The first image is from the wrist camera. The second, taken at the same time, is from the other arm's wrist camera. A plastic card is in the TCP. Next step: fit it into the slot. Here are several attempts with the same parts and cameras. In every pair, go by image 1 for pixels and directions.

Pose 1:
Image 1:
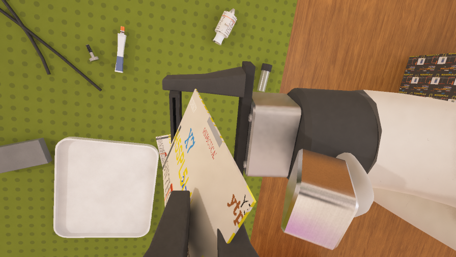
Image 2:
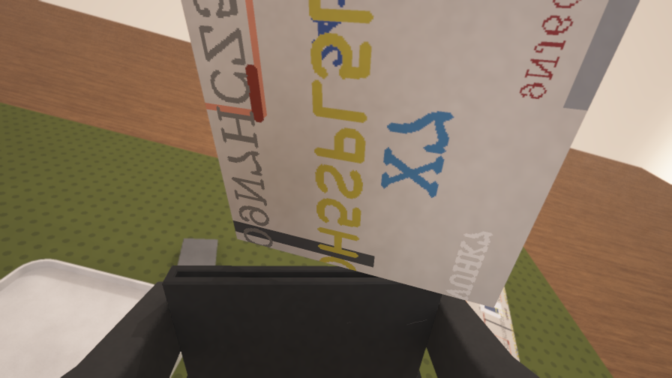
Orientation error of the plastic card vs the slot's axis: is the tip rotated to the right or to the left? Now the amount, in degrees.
6° left
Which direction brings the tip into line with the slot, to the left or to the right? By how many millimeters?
1 mm left
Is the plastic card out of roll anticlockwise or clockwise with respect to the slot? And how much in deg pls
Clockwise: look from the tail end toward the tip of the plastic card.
22° clockwise
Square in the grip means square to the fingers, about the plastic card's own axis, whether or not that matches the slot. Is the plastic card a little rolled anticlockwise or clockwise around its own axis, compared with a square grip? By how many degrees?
23° clockwise
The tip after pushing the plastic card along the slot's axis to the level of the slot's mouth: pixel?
(178, 127)

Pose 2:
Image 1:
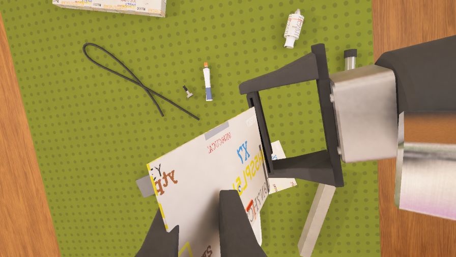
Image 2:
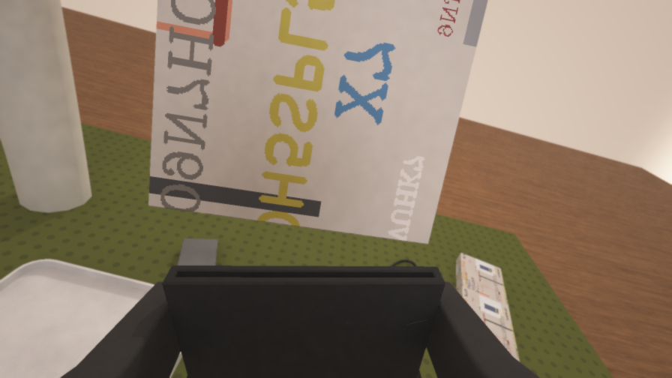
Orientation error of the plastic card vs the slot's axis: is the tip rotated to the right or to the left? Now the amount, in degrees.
17° right
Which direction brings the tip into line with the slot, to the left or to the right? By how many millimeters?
0 mm
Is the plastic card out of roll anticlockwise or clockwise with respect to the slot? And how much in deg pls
1° clockwise
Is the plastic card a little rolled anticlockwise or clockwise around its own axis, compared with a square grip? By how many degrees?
17° anticlockwise
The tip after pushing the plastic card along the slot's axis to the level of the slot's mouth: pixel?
(261, 141)

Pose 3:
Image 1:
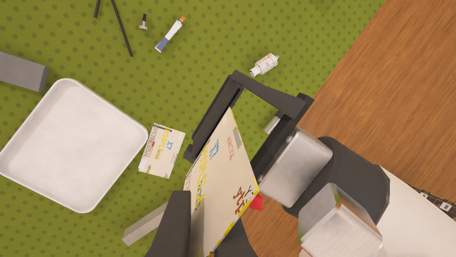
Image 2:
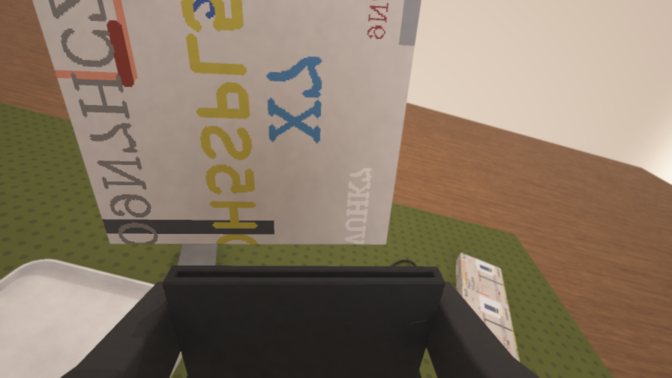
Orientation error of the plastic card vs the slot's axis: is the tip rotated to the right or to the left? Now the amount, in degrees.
2° right
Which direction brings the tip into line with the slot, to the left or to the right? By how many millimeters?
7 mm right
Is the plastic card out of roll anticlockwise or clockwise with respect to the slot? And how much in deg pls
0°
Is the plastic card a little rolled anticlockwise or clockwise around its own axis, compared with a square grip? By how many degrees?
29° clockwise
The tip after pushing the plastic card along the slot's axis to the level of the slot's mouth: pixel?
(207, 138)

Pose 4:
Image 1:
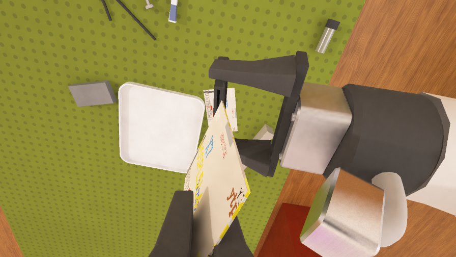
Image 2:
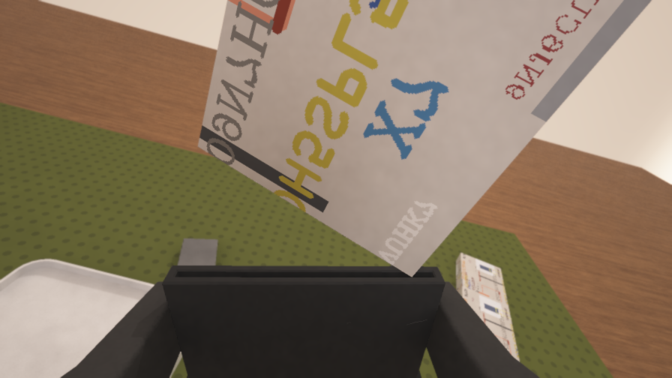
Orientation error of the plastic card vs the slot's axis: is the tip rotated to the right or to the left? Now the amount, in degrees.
5° left
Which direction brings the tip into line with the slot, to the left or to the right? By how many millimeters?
7 mm right
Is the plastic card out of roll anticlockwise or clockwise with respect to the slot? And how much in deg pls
23° clockwise
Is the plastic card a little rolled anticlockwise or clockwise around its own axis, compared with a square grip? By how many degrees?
23° clockwise
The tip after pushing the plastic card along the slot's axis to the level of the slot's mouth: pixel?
(205, 127)

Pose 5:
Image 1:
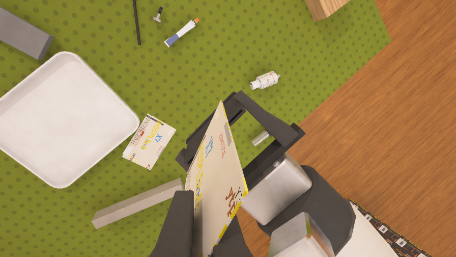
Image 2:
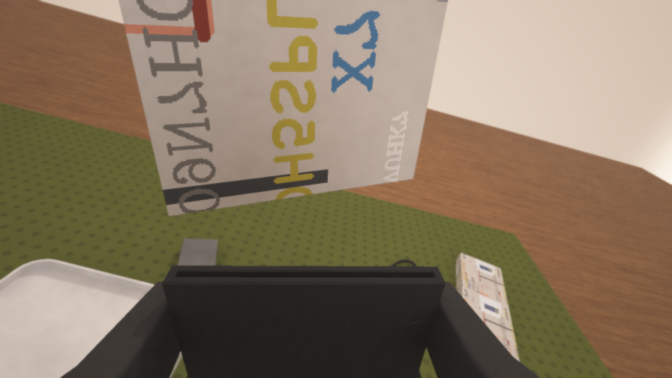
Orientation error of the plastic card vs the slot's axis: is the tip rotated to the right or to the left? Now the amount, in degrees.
0°
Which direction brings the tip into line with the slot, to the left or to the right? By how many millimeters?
7 mm right
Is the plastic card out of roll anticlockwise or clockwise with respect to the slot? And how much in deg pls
19° anticlockwise
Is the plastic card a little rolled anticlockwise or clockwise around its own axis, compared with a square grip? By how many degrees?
22° clockwise
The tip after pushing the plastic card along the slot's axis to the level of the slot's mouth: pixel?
(203, 130)

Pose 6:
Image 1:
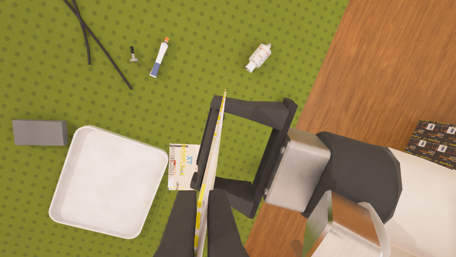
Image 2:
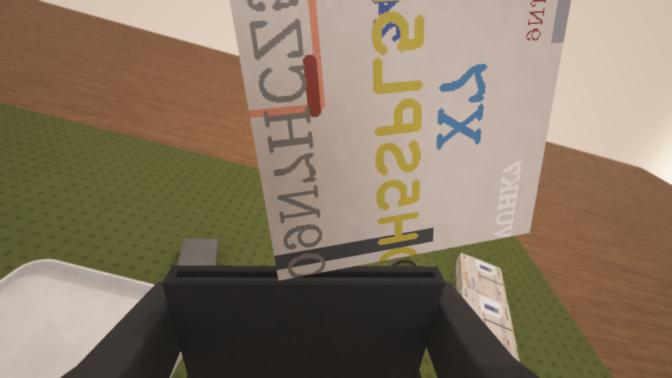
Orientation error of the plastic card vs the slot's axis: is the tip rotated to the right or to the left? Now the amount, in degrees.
9° right
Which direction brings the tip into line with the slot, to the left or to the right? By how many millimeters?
8 mm left
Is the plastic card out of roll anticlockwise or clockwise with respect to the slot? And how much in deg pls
9° anticlockwise
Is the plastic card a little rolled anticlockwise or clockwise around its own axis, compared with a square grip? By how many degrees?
3° clockwise
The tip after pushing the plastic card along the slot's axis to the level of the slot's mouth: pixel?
(219, 127)
